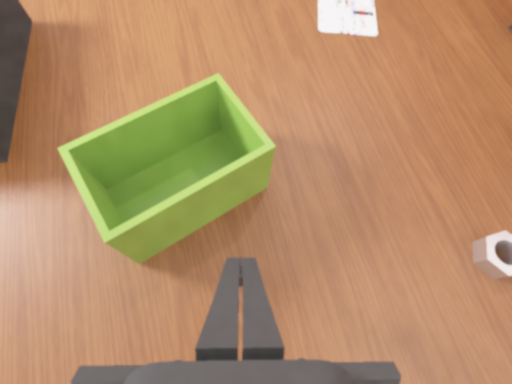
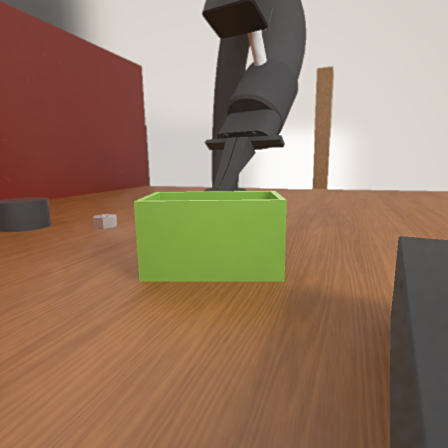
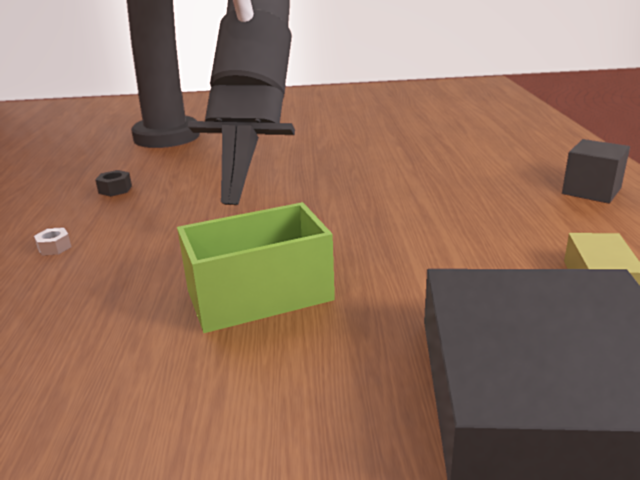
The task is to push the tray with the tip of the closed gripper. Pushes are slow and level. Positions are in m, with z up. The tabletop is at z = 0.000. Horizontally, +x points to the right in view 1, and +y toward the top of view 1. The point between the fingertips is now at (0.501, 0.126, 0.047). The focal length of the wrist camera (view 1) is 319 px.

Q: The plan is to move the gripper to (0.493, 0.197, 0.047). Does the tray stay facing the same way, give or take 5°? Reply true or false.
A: false

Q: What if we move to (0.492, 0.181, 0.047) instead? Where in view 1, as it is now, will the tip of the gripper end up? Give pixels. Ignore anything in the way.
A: (227, 163)

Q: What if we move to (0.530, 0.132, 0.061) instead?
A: (303, 243)

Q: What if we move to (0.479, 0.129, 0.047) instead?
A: (196, 256)

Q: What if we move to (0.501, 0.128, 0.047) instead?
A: (241, 258)

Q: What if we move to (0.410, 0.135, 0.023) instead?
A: (79, 252)

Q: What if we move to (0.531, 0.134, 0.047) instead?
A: (300, 245)

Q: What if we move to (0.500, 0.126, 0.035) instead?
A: (239, 265)
